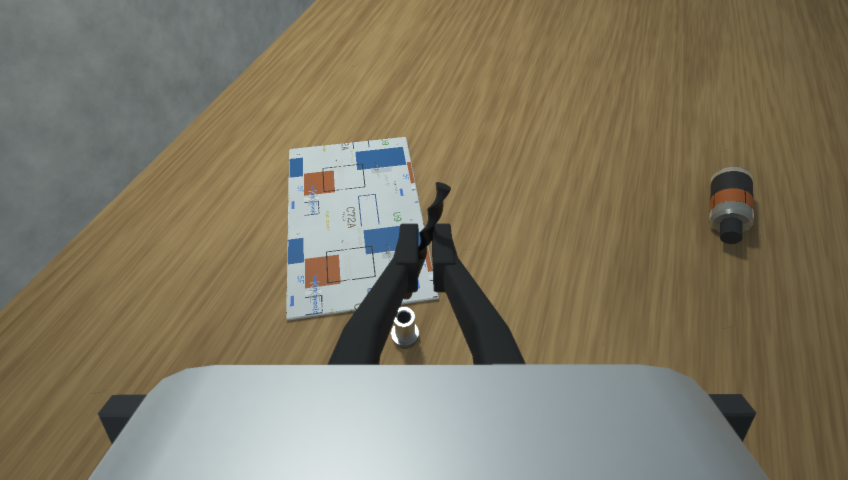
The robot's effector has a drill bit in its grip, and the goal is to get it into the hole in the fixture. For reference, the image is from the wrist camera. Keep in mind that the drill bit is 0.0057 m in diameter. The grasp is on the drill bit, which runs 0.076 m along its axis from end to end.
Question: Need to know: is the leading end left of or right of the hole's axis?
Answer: right

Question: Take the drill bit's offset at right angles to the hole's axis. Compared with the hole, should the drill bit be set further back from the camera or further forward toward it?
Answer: Further back

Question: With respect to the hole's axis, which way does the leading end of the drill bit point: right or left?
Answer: left

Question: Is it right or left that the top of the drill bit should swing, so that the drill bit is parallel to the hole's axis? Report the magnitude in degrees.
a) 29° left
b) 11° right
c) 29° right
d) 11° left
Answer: d

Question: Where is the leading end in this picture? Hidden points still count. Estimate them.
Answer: (405, 294)

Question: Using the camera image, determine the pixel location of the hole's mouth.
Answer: (403, 316)

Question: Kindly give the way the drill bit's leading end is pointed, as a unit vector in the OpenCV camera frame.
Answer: [-0.20, 0.58, 0.79]

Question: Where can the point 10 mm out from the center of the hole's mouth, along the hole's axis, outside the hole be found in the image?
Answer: (403, 307)

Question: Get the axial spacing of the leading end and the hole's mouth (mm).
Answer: 31.0

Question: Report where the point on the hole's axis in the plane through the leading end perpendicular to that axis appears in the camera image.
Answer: (401, 287)

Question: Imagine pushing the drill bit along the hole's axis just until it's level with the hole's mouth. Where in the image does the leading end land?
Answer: (407, 323)
